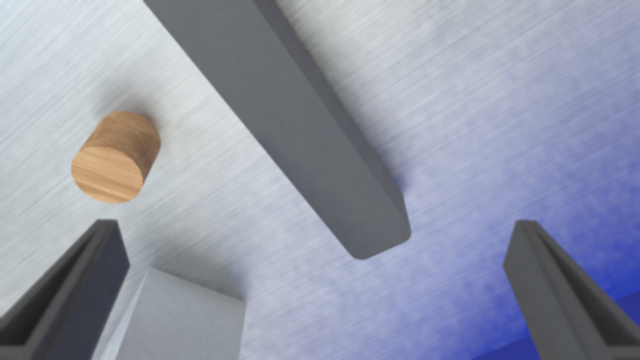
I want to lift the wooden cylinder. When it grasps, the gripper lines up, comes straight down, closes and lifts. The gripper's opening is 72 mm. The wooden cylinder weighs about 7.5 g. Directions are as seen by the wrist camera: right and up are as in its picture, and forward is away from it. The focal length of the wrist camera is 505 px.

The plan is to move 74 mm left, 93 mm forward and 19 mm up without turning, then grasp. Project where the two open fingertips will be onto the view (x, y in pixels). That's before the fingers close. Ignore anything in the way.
[21, 159] and [216, 159]

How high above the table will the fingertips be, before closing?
16 mm

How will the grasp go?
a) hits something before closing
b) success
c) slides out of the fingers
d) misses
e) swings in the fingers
b
